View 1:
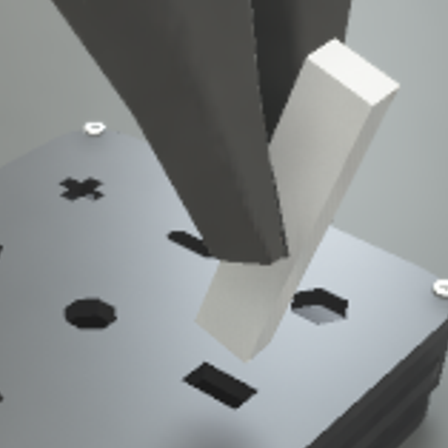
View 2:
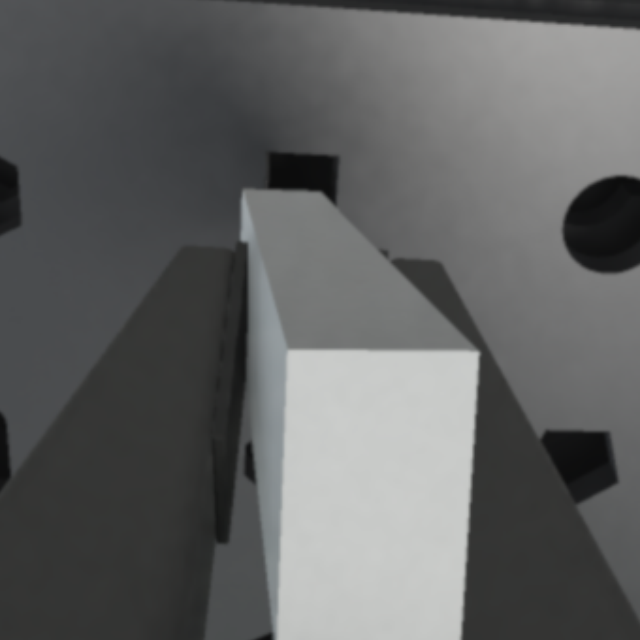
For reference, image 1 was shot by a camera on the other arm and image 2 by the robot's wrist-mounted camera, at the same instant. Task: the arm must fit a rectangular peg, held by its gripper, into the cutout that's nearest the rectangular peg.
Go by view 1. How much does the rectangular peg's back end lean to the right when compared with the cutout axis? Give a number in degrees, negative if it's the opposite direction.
+11.6

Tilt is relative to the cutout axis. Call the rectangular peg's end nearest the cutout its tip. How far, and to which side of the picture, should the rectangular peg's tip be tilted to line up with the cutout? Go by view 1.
11.6° to the right
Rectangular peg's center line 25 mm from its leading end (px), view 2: [296, 299]
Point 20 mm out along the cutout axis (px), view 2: [298, 284]
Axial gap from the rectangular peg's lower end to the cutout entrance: 13.0 mm

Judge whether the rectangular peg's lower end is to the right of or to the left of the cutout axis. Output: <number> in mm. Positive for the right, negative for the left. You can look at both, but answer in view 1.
+1.1

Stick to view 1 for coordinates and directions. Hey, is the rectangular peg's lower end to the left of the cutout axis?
No
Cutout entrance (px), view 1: [219, 385]

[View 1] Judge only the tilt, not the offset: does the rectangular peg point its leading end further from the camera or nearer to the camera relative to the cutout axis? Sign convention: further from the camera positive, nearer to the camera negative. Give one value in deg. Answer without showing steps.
+12.4
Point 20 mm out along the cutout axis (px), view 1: [229, 310]
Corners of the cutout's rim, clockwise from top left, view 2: [265, 151], [339, 155], [332, 265], [262, 262]

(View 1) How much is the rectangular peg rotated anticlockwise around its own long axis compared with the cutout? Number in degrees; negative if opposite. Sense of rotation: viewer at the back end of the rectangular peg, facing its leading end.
-0.1

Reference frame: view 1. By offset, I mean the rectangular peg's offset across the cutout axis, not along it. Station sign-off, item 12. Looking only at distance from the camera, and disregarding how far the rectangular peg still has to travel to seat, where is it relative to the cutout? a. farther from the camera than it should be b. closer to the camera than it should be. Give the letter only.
a
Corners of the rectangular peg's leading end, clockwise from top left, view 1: [194, 321], [218, 302], [269, 343], [245, 364]
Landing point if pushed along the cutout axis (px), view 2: [282, 209]
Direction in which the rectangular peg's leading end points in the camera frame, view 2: [-0.18, -0.16, 0.97]
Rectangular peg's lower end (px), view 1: [231, 332]
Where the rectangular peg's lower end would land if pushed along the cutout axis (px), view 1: [225, 380]
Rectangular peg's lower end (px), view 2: [279, 255]
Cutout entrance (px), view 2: [300, 210]
